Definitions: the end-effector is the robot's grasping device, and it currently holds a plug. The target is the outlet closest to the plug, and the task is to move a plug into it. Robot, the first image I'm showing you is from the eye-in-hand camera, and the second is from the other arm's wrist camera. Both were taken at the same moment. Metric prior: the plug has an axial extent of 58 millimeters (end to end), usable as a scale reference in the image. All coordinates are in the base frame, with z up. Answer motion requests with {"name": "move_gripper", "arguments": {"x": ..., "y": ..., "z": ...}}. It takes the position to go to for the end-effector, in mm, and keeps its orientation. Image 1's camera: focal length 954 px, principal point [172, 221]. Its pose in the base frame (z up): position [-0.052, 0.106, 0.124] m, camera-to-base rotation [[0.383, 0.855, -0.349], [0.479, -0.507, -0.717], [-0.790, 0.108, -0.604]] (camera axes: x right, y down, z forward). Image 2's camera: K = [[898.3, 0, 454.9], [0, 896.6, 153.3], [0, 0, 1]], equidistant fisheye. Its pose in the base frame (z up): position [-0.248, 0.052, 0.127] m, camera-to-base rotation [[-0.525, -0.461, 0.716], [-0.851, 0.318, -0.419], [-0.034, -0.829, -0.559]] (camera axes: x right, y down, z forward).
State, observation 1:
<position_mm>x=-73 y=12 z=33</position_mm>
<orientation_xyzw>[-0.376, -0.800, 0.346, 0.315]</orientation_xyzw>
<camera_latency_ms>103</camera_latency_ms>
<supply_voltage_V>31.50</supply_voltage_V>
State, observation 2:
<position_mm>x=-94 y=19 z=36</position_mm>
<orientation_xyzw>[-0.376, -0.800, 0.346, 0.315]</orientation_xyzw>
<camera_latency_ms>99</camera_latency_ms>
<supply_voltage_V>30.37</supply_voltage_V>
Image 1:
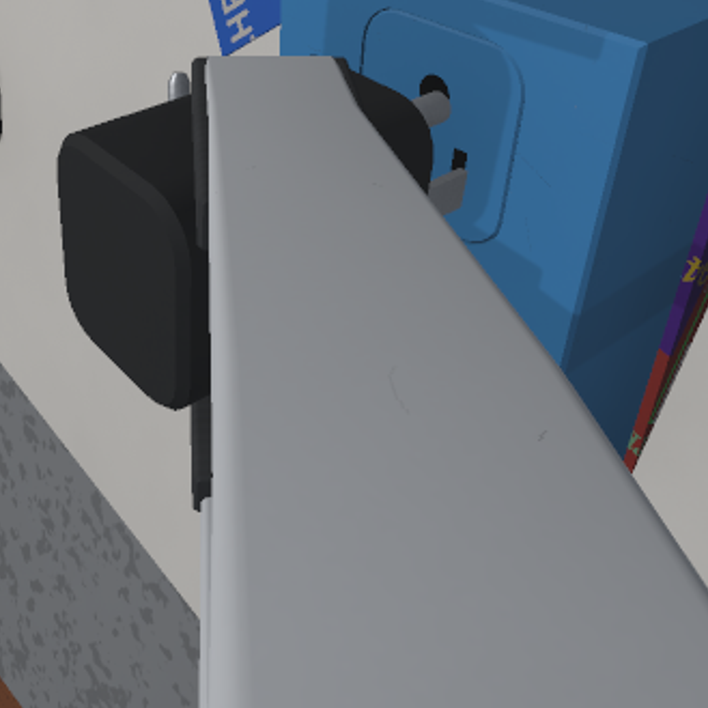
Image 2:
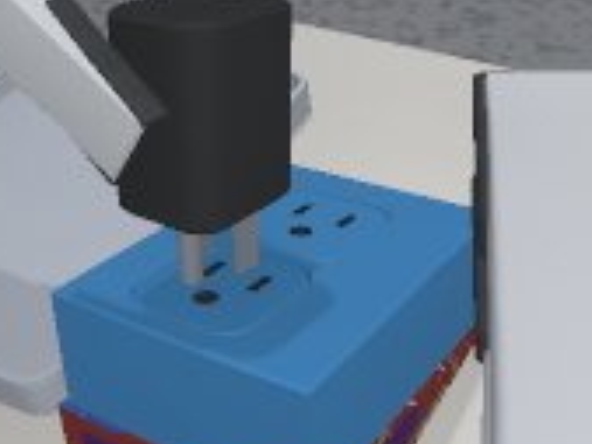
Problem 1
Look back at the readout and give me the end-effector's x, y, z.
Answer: x=-94 y=19 z=36

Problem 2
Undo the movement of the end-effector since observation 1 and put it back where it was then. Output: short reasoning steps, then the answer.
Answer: Now at x=-94 y=19 z=36
Move by x=21 y=-7 z=-3
x: -94 + 21 = -73
y: 19 - 7 = 12
z: 36 - 3 = 33
Answer: {"name": "move_gripper", "arguments": {"x": -73, "y": 12, "z": 33}}

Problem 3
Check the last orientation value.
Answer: [-0.376, -0.800, 0.346, 0.315]
